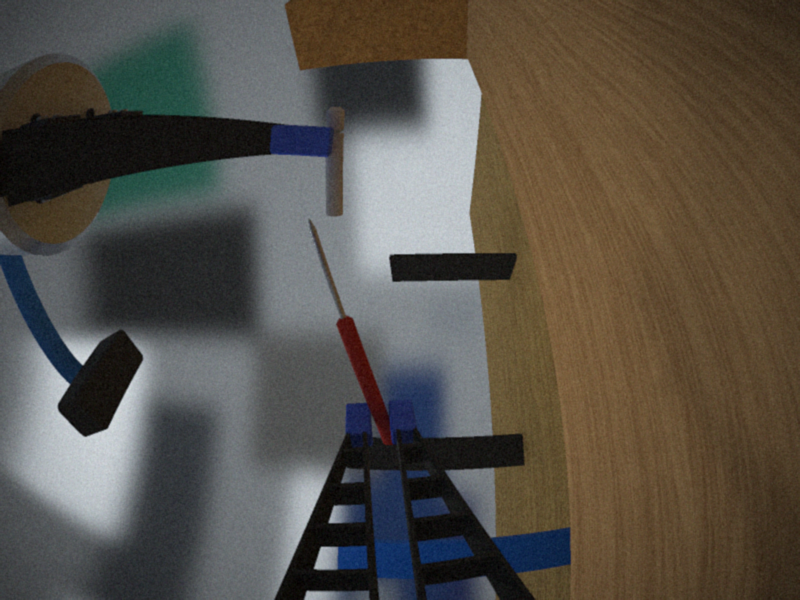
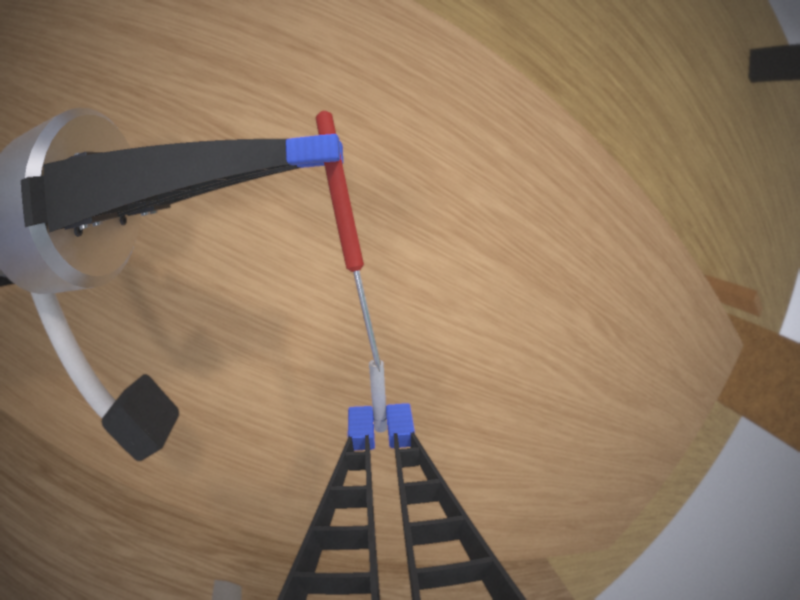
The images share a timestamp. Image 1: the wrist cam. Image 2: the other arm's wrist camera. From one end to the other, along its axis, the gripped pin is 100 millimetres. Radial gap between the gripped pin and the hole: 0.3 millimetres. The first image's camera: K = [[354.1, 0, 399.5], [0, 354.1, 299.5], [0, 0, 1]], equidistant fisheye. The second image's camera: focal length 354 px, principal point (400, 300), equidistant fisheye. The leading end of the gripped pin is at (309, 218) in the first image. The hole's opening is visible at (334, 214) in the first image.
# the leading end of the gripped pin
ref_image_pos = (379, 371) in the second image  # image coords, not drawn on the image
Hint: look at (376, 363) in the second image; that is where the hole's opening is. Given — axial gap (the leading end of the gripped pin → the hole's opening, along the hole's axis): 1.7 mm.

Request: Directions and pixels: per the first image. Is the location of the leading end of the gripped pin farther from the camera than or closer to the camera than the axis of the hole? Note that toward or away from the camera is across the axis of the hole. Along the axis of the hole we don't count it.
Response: farther
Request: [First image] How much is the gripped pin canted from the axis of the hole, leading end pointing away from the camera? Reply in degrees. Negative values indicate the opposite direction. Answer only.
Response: 12
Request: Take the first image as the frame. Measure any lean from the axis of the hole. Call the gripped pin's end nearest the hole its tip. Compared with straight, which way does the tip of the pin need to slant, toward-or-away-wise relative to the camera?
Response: Toward the camera
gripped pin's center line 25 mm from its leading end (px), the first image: (331, 285)
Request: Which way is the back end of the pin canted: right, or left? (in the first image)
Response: It's canted right.
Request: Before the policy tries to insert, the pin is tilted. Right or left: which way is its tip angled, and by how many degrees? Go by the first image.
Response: Left, 17 degrees
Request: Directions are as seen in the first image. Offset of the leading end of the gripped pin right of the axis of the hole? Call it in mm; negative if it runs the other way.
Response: -8.6
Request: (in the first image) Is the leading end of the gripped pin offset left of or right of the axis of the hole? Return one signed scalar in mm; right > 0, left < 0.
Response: -8.6
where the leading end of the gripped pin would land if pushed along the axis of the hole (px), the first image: (308, 213)
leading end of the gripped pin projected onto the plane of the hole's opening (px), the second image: (380, 375)
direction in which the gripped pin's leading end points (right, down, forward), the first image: [-0.27, -0.91, -0.32]
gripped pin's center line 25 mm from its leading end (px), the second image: (364, 305)
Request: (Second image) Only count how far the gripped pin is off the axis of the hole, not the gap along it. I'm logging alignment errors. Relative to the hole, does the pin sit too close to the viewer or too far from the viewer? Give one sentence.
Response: It sits too close to the viewer.
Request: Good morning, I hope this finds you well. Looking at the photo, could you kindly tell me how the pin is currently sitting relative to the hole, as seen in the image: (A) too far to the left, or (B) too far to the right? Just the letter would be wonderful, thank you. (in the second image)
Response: B
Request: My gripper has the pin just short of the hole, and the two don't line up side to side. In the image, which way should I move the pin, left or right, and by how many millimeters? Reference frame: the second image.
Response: Left, 1.2 mm
